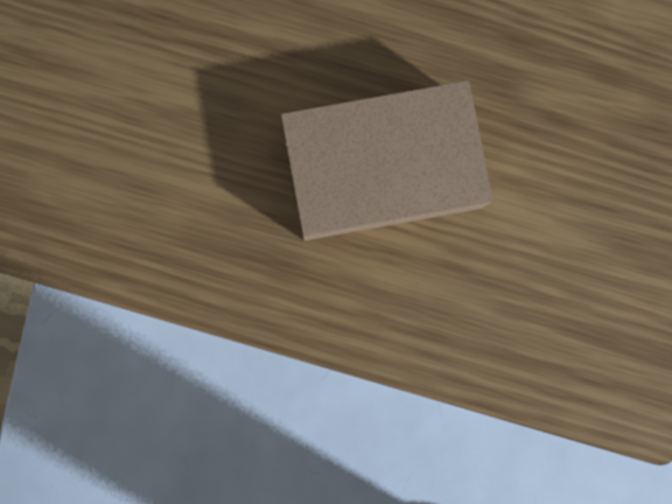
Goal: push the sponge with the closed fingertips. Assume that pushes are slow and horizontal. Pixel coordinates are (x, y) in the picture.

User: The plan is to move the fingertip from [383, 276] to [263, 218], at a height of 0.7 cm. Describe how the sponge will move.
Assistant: It slides, and turns clockwise by about 15° (seen from above).
